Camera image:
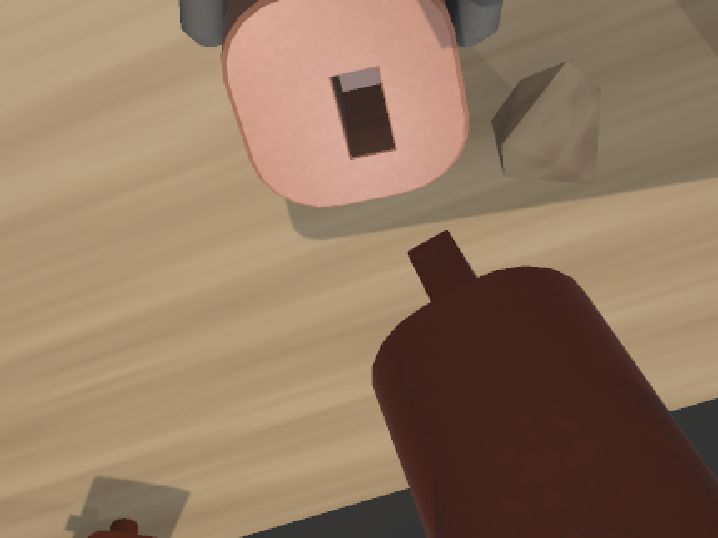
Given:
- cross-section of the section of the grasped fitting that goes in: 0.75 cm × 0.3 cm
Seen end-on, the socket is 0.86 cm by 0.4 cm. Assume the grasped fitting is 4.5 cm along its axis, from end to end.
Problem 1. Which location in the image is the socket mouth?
x=363, y=114

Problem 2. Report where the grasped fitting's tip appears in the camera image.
x=449, y=274

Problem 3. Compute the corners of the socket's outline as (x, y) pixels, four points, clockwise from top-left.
x=330, y=77, x=377, y=67, x=395, y=149, x=350, y=158

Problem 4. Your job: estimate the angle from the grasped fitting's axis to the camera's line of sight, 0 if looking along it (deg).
44 degrees

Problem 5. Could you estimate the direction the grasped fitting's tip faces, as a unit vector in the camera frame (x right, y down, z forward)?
[-0.16, -0.51, 0.84]

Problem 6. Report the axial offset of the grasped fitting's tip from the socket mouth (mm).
22.3 mm

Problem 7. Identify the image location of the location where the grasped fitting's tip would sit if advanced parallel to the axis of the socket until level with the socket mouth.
x=407, y=97

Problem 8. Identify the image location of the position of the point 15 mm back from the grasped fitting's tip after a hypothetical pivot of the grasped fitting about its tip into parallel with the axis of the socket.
x=495, y=469

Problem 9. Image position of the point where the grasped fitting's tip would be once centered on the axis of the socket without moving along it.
x=392, y=294

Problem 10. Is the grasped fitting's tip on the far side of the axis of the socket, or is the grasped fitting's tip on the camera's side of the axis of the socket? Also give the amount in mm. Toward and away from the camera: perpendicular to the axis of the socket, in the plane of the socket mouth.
camera's side, 0.9 mm

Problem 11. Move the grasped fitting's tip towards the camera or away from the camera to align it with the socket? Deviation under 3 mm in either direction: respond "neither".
neither

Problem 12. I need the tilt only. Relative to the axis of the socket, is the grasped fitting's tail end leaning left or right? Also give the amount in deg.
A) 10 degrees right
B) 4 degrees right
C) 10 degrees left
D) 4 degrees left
A

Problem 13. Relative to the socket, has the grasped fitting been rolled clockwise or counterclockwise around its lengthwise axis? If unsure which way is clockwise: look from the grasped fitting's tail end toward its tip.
counterclockwise
